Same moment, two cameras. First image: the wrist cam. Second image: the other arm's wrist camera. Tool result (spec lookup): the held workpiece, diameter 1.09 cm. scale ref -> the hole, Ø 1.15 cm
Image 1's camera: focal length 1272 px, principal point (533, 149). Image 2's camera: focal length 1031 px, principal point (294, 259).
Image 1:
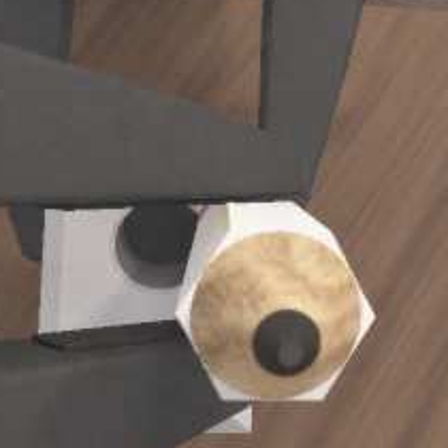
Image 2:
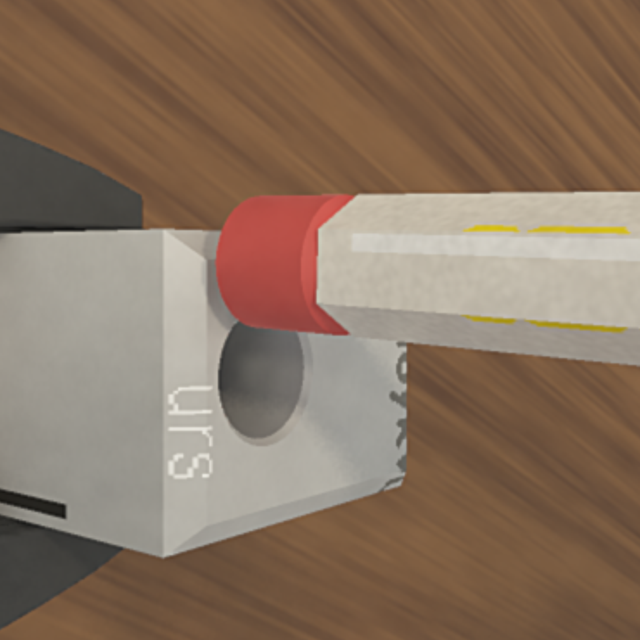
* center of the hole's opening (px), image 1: (162, 244)
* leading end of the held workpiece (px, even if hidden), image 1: (243, 219)
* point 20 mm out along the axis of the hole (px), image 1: (160, 260)
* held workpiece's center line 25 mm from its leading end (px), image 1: (248, 232)
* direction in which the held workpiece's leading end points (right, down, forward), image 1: [-0.24, 0.00, 0.97]
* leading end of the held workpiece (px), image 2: (253, 261)
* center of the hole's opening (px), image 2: (268, 373)
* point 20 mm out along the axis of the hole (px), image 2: (469, 392)
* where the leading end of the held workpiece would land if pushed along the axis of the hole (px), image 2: (239, 261)
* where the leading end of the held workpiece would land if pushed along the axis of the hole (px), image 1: (243, 218)
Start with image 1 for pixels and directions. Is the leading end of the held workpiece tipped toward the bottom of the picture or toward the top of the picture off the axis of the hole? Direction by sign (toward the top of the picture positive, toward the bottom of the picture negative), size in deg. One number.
-1
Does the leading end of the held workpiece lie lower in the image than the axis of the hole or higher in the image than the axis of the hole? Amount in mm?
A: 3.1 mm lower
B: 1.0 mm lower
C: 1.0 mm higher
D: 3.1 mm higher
D
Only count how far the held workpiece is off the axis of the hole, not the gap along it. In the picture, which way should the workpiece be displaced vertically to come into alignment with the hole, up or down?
Down
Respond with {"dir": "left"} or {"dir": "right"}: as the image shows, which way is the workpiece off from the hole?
{"dir": "right"}
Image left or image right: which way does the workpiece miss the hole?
Image right
